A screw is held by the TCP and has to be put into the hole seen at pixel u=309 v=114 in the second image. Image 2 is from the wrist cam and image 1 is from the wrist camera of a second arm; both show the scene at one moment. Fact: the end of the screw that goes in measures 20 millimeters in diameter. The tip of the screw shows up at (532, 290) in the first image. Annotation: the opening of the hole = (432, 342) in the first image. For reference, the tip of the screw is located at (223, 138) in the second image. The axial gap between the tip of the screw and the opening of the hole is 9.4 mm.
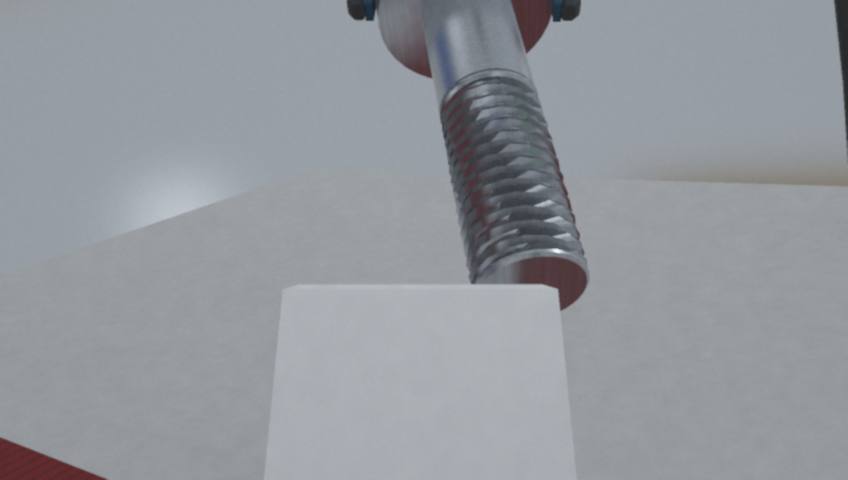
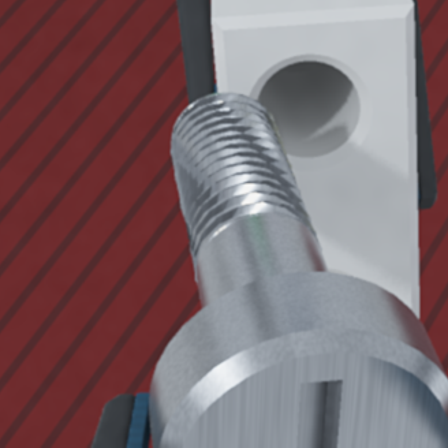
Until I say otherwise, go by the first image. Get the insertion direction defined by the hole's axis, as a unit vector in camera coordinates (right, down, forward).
[0.00, 0.84, -0.55]
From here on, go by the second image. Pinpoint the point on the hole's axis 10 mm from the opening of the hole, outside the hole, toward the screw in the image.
(313, 134)
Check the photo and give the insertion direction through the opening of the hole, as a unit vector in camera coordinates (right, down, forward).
[-0.09, -0.39, 0.92]
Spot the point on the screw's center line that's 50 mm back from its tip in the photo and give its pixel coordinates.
(267, 293)
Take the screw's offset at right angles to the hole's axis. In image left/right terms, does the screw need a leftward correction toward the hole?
No
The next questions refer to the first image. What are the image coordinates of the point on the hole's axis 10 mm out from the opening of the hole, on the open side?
(432, 288)
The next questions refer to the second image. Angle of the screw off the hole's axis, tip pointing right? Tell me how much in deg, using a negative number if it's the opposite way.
-7
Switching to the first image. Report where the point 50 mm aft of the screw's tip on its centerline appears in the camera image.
(483, 85)
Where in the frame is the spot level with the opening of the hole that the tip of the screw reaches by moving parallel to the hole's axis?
(536, 341)
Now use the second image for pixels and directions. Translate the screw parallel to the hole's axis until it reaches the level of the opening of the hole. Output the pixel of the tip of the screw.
(223, 118)
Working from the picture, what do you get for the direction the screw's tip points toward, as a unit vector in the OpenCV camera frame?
[-0.21, -0.45, 0.87]
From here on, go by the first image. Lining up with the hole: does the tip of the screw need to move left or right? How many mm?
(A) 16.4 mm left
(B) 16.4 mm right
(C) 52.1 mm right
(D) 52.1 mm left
A
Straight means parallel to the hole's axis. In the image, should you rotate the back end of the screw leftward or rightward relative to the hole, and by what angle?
Rightward, 7°
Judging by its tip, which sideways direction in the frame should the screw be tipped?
Left
